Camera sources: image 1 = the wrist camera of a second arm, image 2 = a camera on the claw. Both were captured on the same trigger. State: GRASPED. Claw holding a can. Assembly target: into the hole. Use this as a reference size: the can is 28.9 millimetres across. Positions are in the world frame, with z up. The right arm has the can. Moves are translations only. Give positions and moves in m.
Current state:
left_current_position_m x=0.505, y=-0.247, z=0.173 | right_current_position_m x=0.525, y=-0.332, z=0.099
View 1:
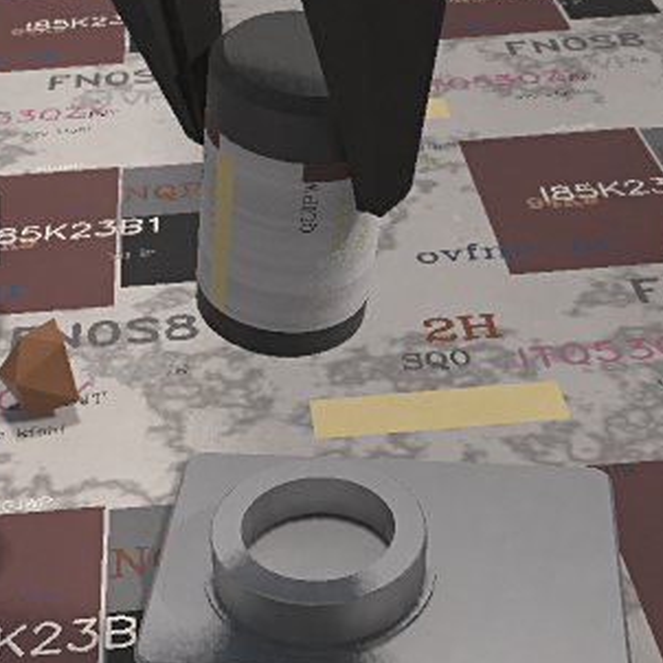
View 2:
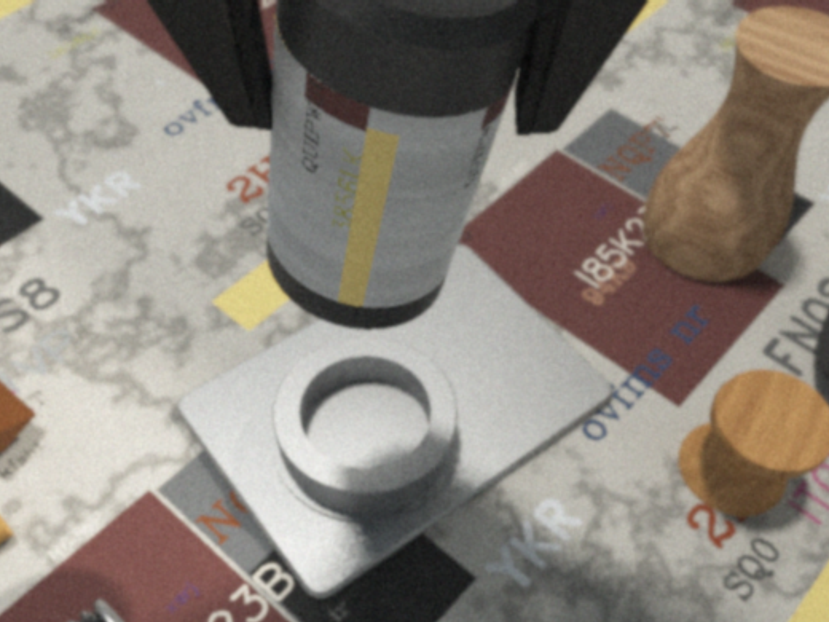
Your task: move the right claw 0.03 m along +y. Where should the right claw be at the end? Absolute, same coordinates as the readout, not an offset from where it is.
x=0.525, y=-0.302, z=0.099
